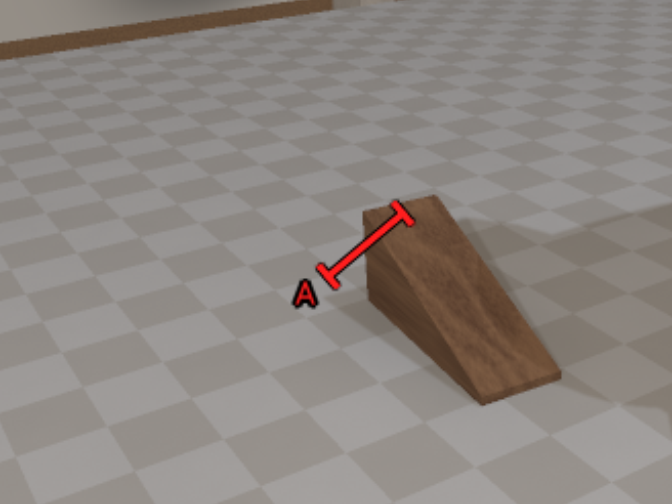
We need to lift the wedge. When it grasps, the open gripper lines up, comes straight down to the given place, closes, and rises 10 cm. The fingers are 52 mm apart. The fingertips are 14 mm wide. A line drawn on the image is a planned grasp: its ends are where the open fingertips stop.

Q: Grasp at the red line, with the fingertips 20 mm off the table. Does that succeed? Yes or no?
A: No
